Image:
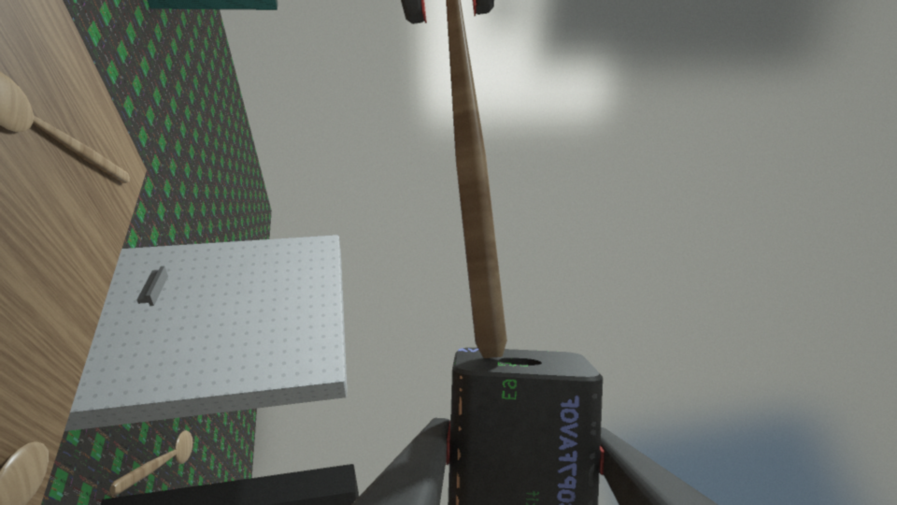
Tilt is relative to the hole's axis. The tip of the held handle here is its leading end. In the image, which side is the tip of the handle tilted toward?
Right
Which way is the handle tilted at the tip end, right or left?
Right
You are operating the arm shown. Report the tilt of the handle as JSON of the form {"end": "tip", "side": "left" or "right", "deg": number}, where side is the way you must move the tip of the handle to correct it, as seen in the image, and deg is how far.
{"end": "tip", "side": "left", "deg": 9}
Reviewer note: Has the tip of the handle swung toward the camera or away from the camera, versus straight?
The tip has swung 7° toward the camera.
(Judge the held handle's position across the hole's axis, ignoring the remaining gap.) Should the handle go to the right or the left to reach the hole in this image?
The right
